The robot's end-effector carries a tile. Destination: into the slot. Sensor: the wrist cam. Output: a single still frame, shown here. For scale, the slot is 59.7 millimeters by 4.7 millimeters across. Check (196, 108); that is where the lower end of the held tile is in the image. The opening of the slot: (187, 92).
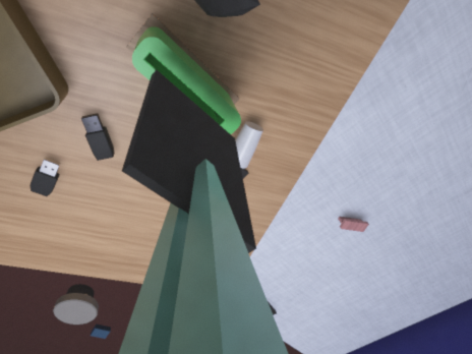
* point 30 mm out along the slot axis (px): (191, 111)
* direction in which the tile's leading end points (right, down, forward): [0.00, -0.62, 0.78]
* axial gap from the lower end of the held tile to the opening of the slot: 16.9 mm
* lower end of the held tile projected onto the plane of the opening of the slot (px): (193, 98)
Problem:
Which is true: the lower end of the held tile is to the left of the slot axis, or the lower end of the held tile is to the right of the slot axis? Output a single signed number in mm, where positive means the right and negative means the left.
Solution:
+2.8
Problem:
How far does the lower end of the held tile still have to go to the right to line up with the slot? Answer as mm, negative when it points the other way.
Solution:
-2.8
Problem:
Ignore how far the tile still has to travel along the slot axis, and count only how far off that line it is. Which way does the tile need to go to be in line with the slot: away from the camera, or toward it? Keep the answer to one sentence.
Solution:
It needs to go toward the camera.
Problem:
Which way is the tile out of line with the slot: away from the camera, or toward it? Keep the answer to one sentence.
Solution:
It is out of line away from the camera.
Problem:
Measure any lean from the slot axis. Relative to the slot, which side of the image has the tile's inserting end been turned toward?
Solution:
Right
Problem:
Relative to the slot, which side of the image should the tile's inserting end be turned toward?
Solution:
Left
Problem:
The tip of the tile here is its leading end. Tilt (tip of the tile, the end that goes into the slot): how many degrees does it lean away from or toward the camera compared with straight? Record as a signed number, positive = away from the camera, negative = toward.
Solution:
-4°
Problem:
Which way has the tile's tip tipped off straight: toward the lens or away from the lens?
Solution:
Toward the lens, by 4°.
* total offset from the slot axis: 5.2 mm
